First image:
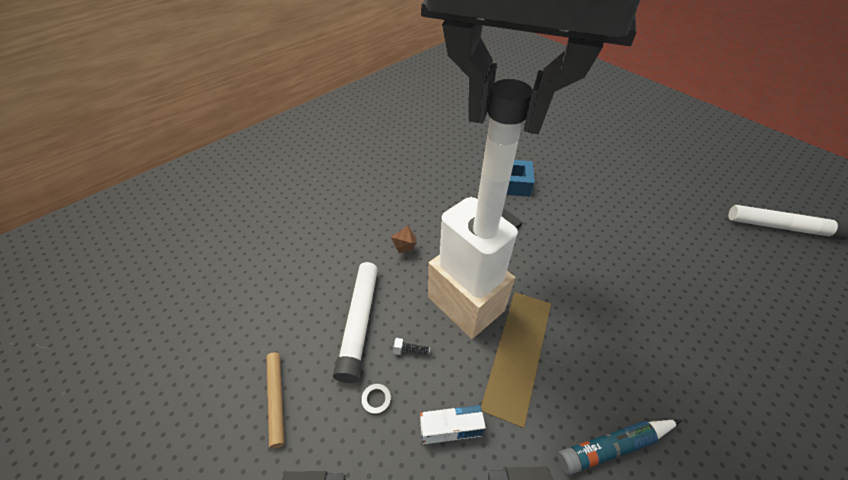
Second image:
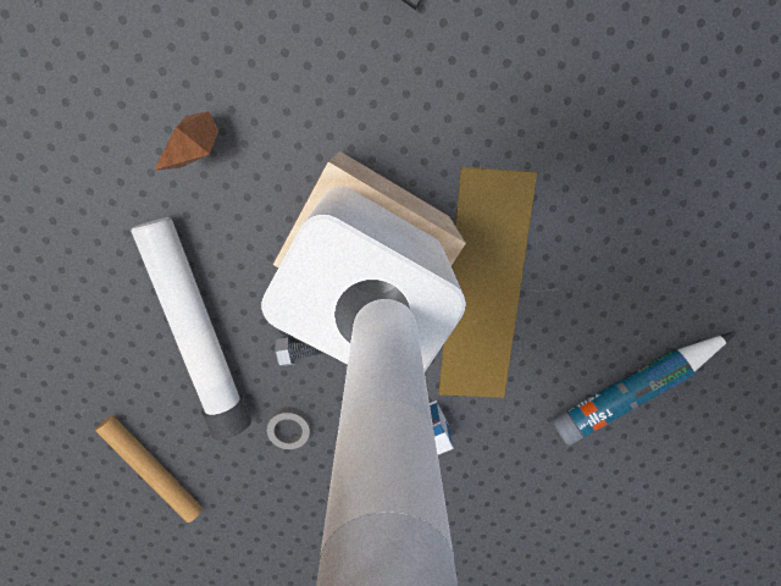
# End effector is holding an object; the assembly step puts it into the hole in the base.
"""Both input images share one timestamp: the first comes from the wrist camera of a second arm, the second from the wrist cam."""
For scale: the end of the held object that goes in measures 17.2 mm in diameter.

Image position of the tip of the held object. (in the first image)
(485, 230)
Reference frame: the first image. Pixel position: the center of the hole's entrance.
(481, 226)
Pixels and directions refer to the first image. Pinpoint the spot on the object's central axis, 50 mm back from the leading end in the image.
(495, 176)
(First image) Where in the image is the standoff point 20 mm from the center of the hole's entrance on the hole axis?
(485, 206)
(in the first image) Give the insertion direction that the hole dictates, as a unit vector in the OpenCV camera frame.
[-0.01, 0.64, 0.77]
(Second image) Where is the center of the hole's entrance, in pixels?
(372, 315)
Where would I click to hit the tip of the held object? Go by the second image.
(385, 327)
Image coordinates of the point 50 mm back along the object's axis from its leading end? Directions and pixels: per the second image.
(385, 434)
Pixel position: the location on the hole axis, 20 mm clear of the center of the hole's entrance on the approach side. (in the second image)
(371, 347)
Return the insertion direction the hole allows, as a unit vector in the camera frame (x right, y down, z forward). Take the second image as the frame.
[-0.02, -0.33, 0.94]
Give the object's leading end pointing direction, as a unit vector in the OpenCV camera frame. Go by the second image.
[-0.02, -0.33, 0.94]
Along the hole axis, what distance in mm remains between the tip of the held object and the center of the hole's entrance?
0 mm
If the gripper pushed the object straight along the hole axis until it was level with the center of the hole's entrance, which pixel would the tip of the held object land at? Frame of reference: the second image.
(385, 327)
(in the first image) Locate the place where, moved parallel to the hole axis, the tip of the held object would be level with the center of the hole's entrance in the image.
(485, 230)
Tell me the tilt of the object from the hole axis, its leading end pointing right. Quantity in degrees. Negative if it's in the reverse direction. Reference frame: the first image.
0
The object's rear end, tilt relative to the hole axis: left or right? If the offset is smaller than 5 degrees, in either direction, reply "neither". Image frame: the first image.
neither
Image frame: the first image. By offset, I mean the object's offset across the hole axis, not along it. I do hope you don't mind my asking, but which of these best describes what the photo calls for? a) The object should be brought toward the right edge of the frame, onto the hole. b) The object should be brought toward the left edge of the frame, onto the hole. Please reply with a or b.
b
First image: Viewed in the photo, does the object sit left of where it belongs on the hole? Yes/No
No
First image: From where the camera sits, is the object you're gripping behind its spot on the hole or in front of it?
In front
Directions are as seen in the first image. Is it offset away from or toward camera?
Toward
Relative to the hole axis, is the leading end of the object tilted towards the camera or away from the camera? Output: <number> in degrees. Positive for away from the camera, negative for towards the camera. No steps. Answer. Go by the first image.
0
